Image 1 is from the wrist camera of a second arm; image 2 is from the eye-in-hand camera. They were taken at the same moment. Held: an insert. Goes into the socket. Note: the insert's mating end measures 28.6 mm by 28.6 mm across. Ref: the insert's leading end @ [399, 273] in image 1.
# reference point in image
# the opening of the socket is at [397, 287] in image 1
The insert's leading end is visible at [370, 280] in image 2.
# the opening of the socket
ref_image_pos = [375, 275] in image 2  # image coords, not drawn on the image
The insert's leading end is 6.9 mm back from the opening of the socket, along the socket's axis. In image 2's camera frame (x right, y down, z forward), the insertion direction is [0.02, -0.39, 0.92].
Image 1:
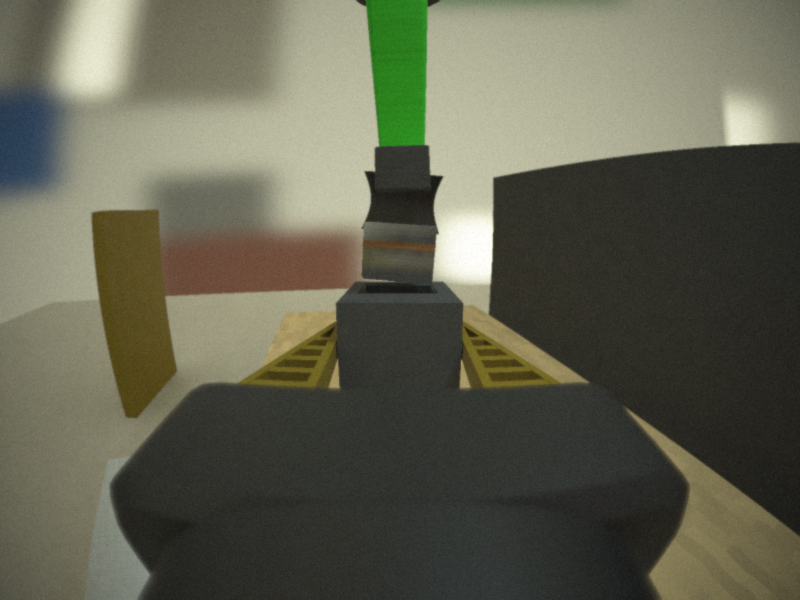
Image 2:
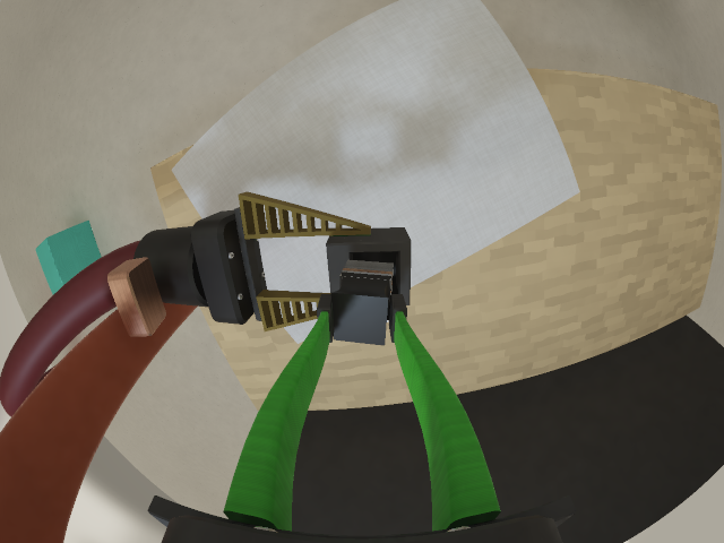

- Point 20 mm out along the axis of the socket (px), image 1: [397, 243]
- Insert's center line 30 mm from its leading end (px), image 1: [403, 204]
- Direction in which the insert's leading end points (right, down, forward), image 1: [-0.06, 0.95, 0.31]
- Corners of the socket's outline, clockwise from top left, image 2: [350, 253], [399, 252], [398, 295], [353, 296]
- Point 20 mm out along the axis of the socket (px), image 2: [376, 288]
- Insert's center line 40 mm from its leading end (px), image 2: [360, 317]
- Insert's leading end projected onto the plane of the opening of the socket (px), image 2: [370, 276]
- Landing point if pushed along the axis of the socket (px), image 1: [399, 288]

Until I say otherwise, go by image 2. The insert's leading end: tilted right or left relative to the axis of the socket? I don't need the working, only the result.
Right

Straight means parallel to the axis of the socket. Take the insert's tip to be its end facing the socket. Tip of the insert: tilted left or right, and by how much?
Right by 8°

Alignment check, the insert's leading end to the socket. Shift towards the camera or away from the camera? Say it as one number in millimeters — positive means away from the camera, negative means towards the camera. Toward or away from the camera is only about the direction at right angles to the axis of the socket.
-0.6

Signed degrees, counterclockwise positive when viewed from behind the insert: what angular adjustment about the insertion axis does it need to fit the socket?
+4

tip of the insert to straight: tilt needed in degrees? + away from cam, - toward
+4°

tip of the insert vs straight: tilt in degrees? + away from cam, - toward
-4°

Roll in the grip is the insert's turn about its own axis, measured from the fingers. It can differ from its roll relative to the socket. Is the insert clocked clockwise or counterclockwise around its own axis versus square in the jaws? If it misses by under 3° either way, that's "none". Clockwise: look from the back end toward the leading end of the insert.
none
